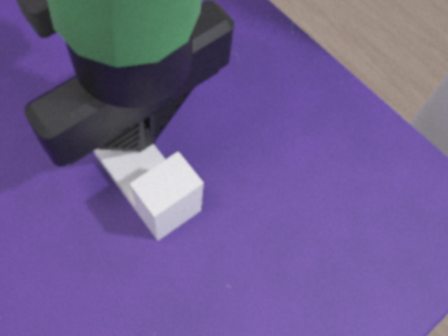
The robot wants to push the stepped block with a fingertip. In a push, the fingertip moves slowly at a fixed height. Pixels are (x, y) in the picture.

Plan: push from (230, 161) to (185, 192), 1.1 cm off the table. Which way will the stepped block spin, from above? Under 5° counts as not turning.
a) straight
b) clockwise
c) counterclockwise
b
